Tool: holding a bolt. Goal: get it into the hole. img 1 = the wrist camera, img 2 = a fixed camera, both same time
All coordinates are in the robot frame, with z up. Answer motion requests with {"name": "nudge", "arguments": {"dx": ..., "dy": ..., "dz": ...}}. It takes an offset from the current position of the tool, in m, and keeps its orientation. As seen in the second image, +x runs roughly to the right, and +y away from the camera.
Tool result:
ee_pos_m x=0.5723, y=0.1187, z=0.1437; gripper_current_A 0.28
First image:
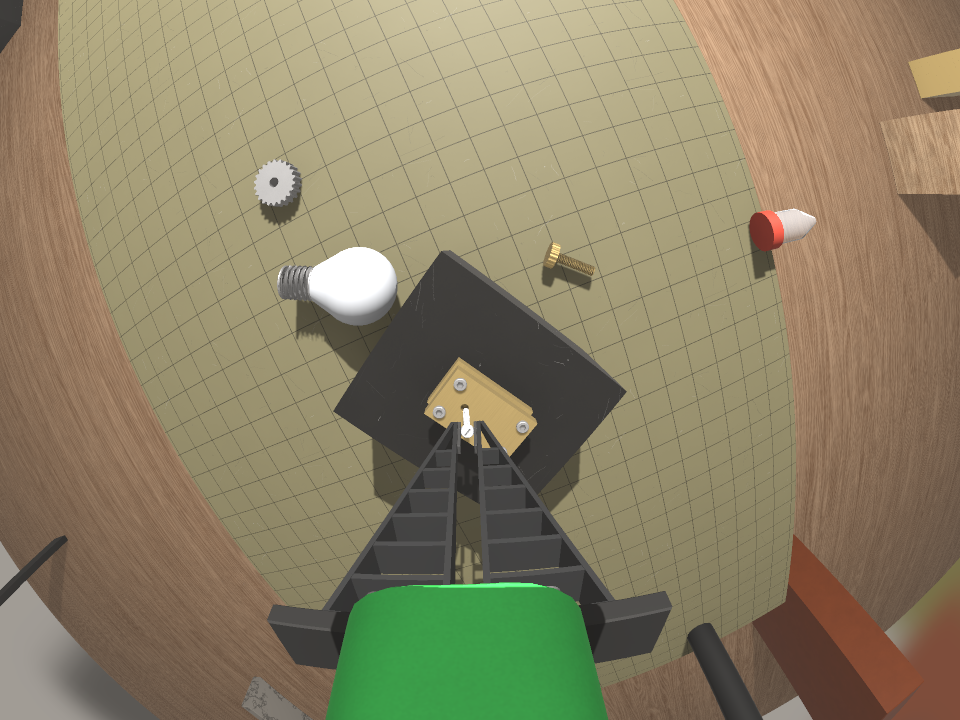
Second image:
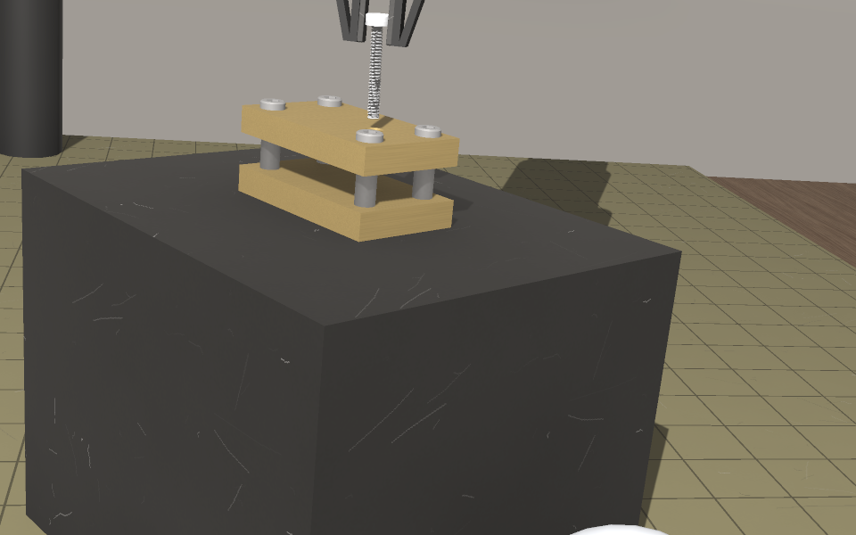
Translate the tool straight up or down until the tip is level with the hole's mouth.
{"name": "nudge", "arguments": {"dx": 0.0000, "dy": 0.0000, "dz": -0.0027}}
